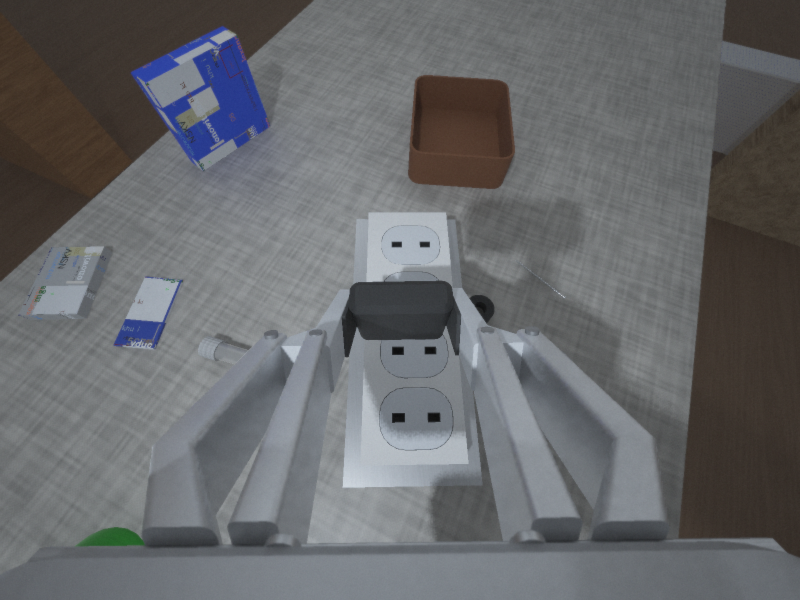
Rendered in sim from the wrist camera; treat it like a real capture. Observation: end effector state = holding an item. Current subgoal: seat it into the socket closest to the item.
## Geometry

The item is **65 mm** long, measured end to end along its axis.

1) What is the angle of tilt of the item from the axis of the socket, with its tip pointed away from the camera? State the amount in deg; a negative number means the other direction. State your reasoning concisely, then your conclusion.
Tip at (401, 337)
50 mm back along its center line: (401, 307)
If it were straight, that would be at (404, 302)
The difference has a component of 5.5 px closer to the camera
At about 1.97 px/mm, that's 5.5 / 1.97 = 2.8 mm
Its rear end leans asin(2.8 / 50) = 3° that way, so its tip points farther from the camera
Answer: 3
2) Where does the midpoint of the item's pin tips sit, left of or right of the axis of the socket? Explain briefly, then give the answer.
Tip at (401, 337), socket at (414, 350)
Gap along the axis ≈ 27.5 mm
Pushed straight in, it lands at (400, 350)
Its miss has a component of 13.5 px left
Scale that way ≈ 1.48 px/mm
Offset = 13.5 / 1.48 = 9.1 mm
Answer: left
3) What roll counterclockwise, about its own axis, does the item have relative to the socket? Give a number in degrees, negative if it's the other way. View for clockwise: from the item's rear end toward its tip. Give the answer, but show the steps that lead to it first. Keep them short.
Across its tip, its midline runs from (378, 337) to (425, 336)
Matched to the socket, that would run from (378, 337) to (425, 336)
So it's rolled about 0°
Answer: 0
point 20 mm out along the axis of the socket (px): (416, 341)
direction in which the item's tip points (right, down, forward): [0.01, 0.37, 0.93]
